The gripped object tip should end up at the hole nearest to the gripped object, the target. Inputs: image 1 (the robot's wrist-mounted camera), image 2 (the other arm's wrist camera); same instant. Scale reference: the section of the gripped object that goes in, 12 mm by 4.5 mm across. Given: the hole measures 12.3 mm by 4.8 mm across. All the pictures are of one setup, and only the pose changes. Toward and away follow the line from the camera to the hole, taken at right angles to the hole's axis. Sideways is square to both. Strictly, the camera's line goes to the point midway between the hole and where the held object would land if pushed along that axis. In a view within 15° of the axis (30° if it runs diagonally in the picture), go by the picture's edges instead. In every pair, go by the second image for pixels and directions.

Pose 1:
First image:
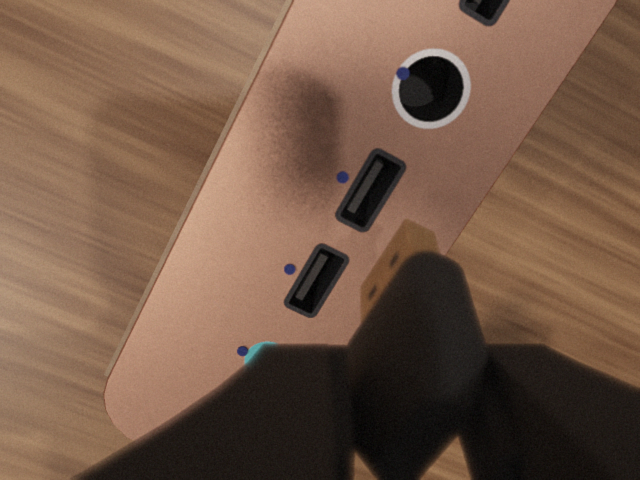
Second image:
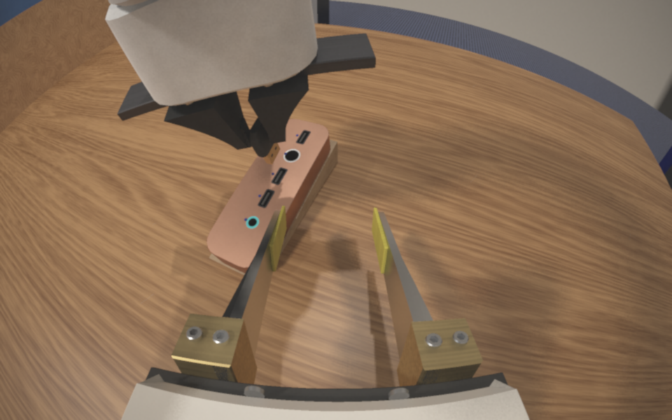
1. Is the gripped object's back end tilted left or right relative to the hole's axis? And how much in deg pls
left, 5°
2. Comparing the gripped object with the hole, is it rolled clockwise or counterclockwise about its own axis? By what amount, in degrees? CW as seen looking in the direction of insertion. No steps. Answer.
counterclockwise, 1°
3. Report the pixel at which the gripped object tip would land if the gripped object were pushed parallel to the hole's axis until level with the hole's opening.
[281, 177]
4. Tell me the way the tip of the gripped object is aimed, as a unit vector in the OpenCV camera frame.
[0.11, 0.37, 0.92]
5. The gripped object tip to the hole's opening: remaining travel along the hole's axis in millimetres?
24 mm

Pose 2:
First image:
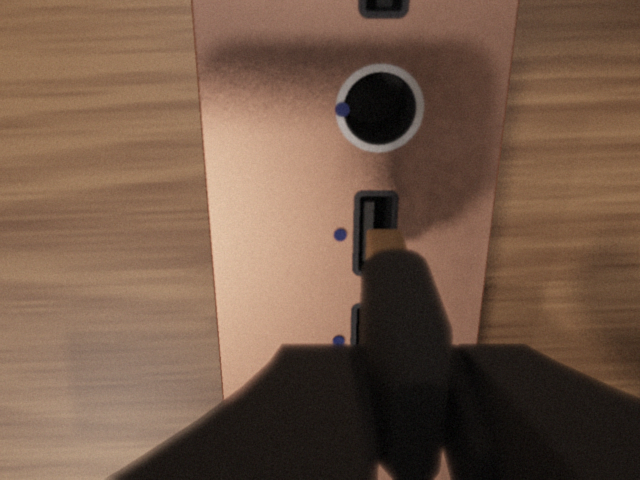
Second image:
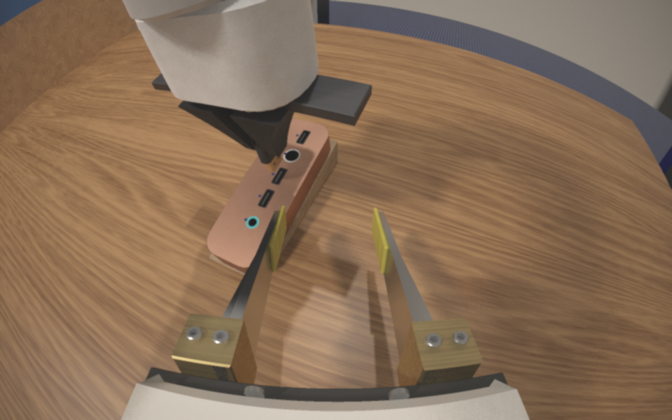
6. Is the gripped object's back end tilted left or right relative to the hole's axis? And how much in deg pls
0°
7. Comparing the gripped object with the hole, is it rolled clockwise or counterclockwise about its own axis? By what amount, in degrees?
0°
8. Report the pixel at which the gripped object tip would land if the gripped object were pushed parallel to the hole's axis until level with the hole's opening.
[279, 176]
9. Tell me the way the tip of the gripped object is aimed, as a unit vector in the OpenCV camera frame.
[0.06, 0.47, 0.88]
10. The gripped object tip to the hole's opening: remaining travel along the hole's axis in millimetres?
12 mm

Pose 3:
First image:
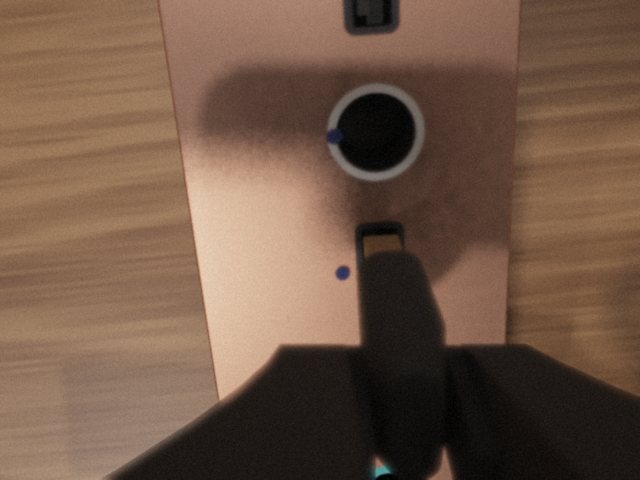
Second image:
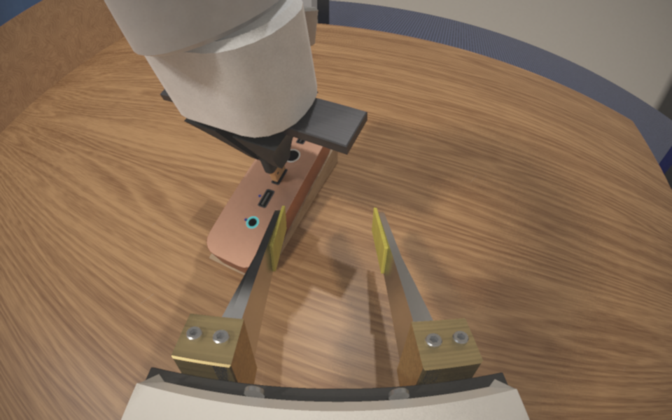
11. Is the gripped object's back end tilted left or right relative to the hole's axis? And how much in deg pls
0°
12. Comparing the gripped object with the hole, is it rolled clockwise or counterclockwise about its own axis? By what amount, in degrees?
0°
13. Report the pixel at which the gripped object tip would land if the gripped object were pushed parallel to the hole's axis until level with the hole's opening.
[279, 176]
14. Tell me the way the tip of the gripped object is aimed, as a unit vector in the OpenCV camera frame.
[0.06, 0.48, 0.88]
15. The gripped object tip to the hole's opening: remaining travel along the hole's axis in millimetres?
2 mm
